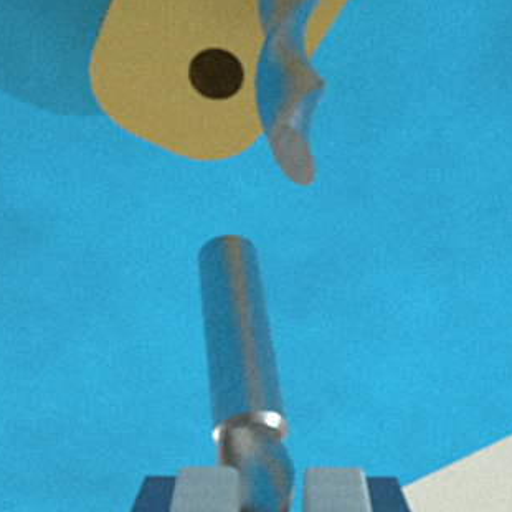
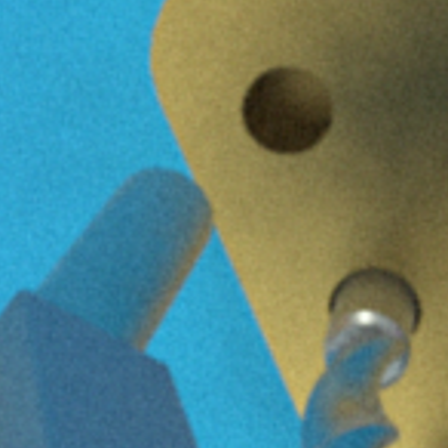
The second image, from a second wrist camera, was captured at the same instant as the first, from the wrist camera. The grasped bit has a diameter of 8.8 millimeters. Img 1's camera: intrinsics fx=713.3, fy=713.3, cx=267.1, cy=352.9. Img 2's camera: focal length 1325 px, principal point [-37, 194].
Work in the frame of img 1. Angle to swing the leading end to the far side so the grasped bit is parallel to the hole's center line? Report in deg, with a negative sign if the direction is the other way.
-3
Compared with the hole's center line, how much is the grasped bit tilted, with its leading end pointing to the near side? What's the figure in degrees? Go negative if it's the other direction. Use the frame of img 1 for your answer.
-3
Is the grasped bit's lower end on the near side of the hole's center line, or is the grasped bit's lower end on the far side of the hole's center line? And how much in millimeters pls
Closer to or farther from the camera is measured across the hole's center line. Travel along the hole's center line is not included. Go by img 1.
Far side, 3 mm
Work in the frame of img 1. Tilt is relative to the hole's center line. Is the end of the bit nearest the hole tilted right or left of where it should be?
left
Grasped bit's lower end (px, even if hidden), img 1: [227, 254]
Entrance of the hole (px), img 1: [216, 74]
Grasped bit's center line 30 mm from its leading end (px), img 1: [249, 421]
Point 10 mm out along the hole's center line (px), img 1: [213, 105]
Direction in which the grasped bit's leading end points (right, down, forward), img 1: [-0.12, -0.75, 0.65]
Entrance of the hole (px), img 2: [286, 110]
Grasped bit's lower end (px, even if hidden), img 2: [164, 212]
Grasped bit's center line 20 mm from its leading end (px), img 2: [93, 315]
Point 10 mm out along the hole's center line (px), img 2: [275, 128]
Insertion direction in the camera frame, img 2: [0.35, -0.24, 0.91]
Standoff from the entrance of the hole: 43 mm
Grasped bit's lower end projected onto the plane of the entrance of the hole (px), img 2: [243, 117]
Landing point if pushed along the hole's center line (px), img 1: [236, 92]
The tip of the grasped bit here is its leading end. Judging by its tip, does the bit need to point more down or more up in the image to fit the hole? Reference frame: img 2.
down
